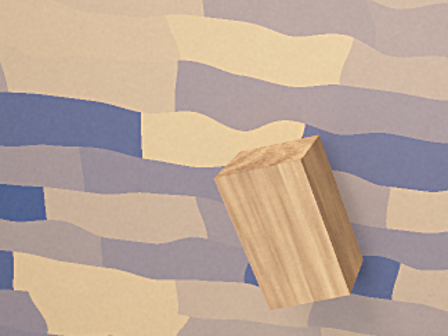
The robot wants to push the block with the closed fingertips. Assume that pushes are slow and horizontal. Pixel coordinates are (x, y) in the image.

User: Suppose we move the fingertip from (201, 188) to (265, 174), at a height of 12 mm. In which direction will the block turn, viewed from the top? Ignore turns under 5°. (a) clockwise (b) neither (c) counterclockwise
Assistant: a

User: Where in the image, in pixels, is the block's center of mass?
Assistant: (294, 222)

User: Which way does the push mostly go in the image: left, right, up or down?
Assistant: right
